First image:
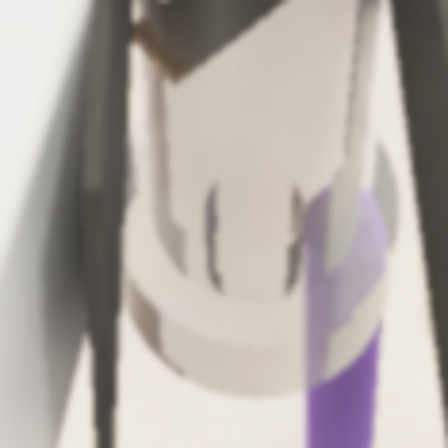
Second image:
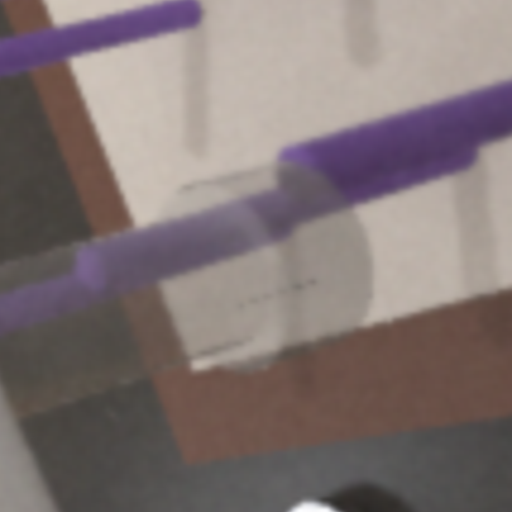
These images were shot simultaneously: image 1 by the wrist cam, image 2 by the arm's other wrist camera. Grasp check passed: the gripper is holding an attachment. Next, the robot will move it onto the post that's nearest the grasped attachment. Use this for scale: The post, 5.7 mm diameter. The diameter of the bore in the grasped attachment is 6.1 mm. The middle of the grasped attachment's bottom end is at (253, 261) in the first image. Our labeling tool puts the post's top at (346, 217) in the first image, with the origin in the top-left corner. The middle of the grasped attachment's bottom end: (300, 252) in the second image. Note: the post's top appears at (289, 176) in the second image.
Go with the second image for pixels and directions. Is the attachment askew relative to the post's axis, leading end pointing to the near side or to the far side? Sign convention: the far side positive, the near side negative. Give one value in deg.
1

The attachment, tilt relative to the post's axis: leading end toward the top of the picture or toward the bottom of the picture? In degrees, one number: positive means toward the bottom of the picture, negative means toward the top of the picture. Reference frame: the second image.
1
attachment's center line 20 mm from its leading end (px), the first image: (256, 127)
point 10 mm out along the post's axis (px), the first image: (348, 153)
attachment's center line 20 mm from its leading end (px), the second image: (122, 306)
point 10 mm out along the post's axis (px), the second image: (203, 203)
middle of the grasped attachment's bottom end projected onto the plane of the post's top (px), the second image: (310, 248)
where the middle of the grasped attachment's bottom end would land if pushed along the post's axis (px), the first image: (254, 269)

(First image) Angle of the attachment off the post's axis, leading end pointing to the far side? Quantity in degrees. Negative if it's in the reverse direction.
0
